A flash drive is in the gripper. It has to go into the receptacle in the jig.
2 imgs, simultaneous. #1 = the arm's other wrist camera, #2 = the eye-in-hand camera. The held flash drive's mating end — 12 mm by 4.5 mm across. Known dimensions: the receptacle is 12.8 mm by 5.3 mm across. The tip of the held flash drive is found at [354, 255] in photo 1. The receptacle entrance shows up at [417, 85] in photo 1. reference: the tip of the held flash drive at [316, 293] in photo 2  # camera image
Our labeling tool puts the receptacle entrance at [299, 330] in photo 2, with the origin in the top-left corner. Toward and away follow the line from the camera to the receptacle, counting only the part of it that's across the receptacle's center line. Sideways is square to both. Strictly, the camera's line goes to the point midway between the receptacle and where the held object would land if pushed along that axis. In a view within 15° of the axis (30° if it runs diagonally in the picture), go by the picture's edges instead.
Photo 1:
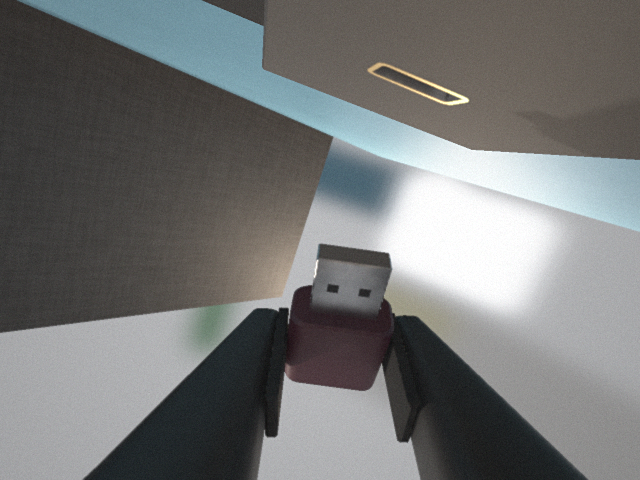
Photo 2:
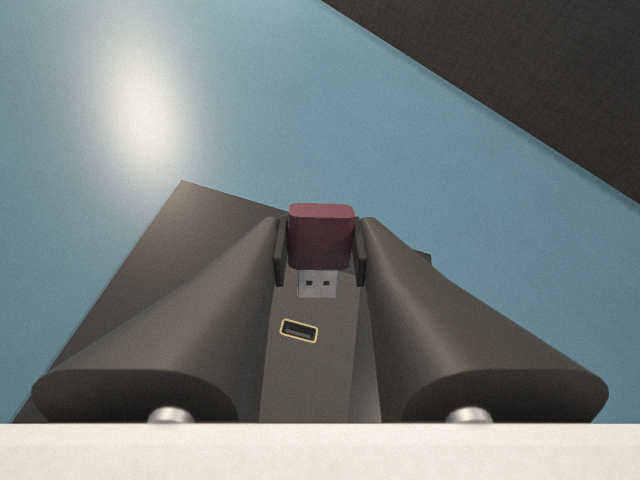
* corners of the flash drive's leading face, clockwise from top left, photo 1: [318, 242], [390, 252], [393, 269], [316, 258]
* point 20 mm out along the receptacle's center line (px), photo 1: [369, 216]
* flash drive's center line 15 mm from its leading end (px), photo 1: [340, 318]
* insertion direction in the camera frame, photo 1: [0.31, -0.92, -0.22]
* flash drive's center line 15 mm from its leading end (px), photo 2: [318, 253]
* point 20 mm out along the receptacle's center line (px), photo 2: [311, 304]
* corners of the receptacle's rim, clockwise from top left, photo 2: [284, 320], [316, 328], [314, 341], [281, 332]
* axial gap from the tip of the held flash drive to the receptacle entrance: 26.7 mm
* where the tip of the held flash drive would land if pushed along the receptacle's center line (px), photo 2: [299, 330]
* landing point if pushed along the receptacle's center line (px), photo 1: [416, 85]
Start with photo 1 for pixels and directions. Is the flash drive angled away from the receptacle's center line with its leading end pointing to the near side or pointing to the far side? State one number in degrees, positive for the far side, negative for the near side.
-23
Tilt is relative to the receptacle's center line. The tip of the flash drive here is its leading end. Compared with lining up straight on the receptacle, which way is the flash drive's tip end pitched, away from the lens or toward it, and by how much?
Toward the lens, 23°
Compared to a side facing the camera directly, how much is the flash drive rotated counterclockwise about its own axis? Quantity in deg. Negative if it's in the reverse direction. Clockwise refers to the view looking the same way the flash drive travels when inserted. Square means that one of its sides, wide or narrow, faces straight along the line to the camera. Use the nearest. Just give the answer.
-8
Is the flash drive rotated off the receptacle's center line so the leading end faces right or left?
left
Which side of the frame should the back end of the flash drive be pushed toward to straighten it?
Left
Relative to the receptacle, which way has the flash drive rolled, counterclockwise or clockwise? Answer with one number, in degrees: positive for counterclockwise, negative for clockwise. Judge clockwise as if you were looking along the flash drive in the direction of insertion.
9
